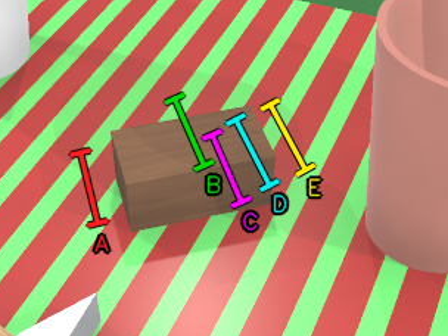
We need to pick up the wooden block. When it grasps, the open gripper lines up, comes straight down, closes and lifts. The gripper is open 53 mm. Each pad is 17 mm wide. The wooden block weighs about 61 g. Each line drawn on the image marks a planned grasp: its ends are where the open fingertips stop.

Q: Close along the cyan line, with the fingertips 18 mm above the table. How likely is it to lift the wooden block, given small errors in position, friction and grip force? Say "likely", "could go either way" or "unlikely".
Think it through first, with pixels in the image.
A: Open fingertips: [235, 119] and [269, 185]
Way in: clear.
The fingers overlap it by 15 mm from their tips.
Width at the pads: 39 mm
Once gripped, the pads press on it head-on.
Weight: about 61 g
Center of mass: [191, 167], 33 mm horizontally from the middle of where it's gripped
The pads can hold that.
Answer: likely
